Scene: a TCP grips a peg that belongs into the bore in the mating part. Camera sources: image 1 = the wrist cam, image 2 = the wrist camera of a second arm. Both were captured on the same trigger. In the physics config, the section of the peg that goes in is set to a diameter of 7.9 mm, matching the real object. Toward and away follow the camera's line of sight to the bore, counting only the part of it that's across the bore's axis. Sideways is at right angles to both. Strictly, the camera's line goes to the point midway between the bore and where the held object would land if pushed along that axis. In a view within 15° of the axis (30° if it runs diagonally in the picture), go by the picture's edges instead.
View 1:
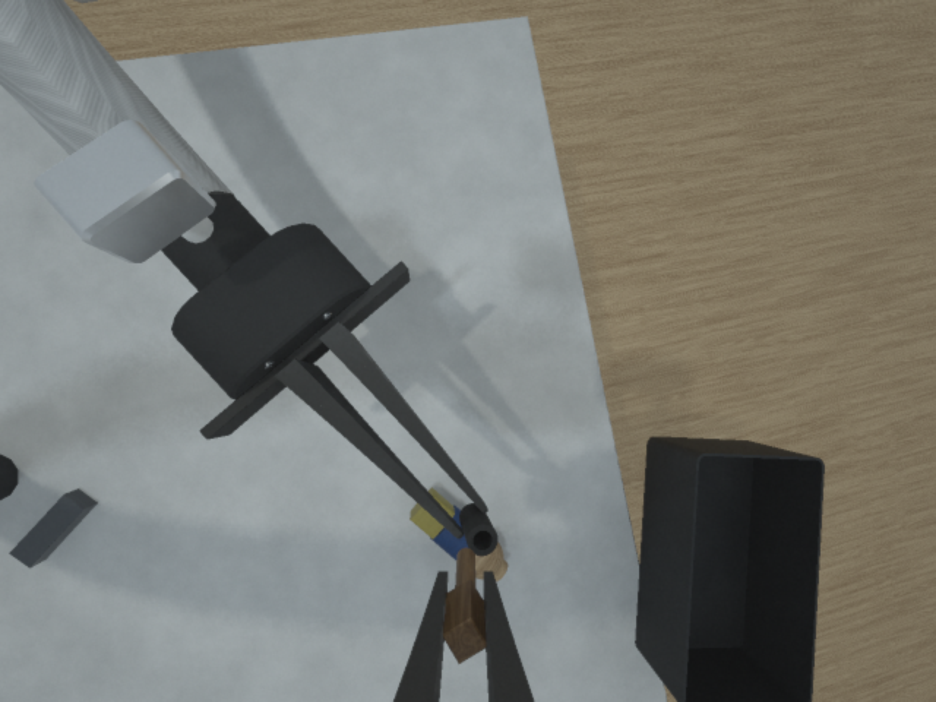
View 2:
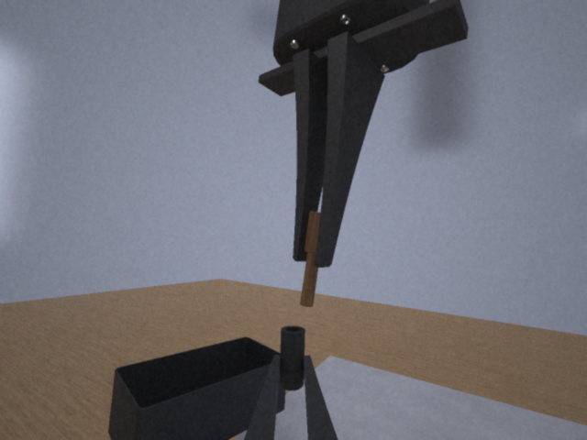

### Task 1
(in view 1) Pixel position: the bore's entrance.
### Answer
(482, 540)
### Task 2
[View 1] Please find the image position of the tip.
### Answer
(466, 557)
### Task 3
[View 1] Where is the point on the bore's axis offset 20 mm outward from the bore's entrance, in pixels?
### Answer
(490, 559)
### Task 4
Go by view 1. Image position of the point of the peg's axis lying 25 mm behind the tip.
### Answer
(465, 588)
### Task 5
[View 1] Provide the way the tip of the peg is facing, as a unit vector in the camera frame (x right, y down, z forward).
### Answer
[-0.02, 0.01, 1.00]
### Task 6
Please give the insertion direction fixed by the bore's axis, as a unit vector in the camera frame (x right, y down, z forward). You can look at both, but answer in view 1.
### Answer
[-0.16, 0.02, 0.99]
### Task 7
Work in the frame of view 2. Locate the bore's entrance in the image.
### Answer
(293, 329)
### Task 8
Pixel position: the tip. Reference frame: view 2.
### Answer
(306, 304)
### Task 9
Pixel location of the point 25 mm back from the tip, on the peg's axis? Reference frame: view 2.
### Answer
(312, 263)
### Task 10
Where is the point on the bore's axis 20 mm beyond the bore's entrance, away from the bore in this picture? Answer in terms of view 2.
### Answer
(294, 296)
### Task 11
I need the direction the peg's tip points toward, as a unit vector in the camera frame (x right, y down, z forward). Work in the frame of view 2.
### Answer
[-0.14, 0.99, 0.00]
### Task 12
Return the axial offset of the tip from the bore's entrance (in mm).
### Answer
16
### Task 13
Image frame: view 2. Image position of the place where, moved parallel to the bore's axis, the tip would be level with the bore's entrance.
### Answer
(305, 333)
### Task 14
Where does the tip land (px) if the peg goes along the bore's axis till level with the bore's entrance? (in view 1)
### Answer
(461, 541)
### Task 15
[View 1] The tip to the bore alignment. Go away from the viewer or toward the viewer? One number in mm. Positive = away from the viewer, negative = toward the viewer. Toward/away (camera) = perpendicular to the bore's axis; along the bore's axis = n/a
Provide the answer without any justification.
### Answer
4
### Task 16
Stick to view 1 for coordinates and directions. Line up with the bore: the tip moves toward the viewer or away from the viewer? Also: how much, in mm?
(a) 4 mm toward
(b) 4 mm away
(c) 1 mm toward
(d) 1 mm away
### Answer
b
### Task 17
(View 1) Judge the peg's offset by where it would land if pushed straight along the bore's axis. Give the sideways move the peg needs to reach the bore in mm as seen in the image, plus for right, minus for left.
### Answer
+10 mm
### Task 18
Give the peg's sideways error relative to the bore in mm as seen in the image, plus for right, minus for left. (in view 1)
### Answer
-10 mm
